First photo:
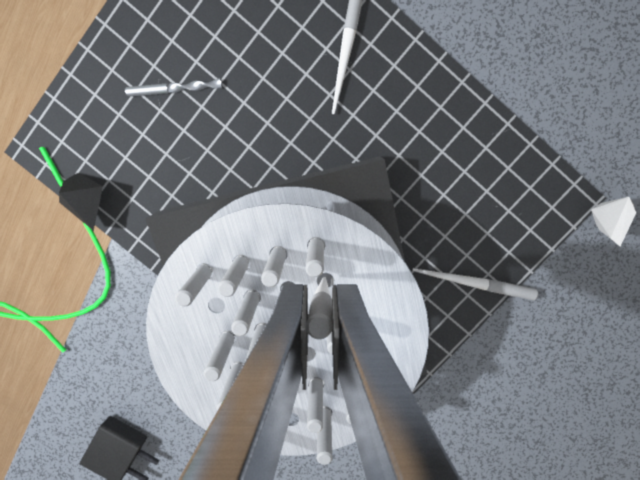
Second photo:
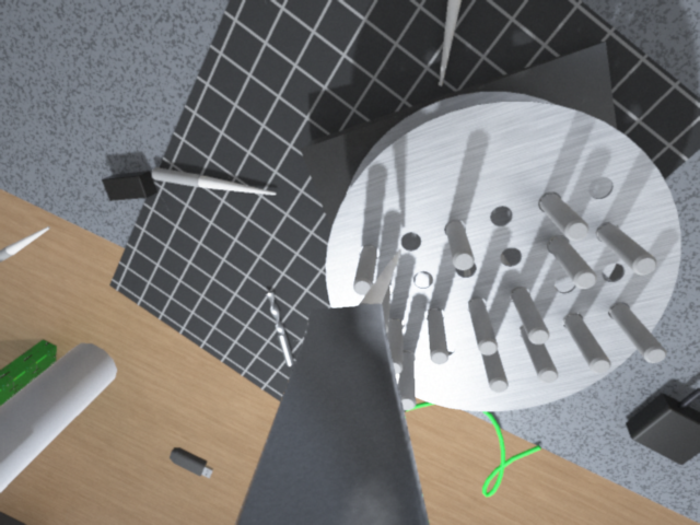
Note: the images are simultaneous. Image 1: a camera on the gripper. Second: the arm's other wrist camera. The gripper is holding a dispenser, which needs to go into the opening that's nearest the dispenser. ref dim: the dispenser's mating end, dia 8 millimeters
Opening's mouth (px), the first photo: [325, 280]
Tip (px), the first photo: [324, 278]
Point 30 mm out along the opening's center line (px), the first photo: [325, 304]
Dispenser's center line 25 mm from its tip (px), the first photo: [323, 287]
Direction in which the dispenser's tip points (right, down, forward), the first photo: [0.03, -0.08, 1.00]
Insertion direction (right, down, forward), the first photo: [0.01, -0.29, 0.96]
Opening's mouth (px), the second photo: [411, 241]
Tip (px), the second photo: [400, 250]
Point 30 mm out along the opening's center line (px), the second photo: [411, 268]
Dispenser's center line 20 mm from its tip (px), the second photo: [389, 269]
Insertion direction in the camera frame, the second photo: [0.11, -0.41, 0.90]
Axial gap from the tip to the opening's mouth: 8.2 mm
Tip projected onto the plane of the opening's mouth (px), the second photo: [400, 243]
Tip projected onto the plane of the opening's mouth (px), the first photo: [324, 272]
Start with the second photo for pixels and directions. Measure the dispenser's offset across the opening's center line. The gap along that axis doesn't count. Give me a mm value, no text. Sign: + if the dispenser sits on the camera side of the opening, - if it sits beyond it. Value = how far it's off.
-0.9
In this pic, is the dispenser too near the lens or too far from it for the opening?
Too far
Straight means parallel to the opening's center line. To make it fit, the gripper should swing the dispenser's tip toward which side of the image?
Left
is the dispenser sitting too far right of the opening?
no
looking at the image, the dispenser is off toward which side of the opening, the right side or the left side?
the left side
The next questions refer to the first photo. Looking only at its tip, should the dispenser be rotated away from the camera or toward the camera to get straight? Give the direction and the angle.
Toward the camera, 12°
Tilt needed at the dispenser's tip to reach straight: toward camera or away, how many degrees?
Toward, 12°
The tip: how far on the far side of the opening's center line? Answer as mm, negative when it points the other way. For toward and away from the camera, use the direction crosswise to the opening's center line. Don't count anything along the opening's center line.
-4.9
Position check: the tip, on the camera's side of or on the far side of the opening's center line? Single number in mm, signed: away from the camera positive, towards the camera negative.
-4.9
